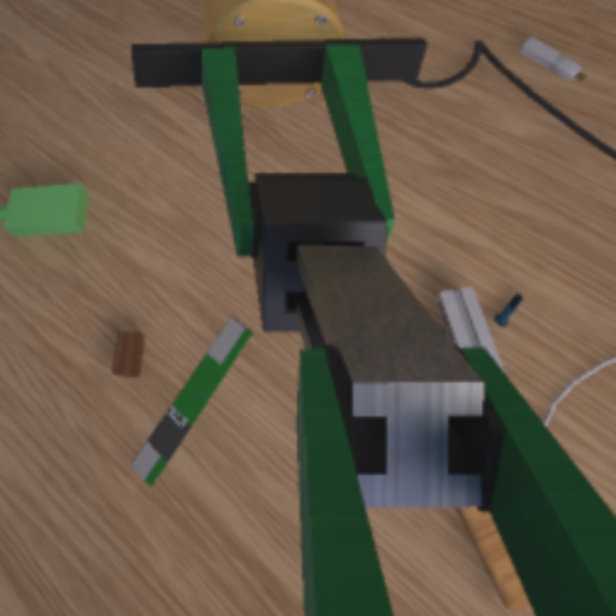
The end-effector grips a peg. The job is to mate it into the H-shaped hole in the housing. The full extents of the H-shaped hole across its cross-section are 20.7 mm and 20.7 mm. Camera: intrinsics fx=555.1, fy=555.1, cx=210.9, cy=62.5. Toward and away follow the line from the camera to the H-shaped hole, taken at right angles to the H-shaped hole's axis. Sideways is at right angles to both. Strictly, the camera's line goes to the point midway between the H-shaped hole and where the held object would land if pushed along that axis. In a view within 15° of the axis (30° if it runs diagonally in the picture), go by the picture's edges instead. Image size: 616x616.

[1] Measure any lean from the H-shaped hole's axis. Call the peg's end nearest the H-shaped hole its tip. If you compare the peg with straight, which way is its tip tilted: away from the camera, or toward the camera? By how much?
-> Away from the camera, 7 degrees
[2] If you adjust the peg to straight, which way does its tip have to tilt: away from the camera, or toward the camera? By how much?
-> Toward the camera, 7 degrees
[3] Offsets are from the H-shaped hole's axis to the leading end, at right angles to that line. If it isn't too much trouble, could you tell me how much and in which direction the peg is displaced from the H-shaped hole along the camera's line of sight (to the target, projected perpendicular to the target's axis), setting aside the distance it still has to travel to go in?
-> 3.0 mm toward the camera
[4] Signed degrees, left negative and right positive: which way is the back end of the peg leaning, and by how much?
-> +3°
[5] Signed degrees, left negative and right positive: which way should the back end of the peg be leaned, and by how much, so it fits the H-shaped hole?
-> -3°
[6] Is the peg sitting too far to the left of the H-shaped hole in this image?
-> No
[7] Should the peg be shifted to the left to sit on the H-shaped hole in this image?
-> Yes
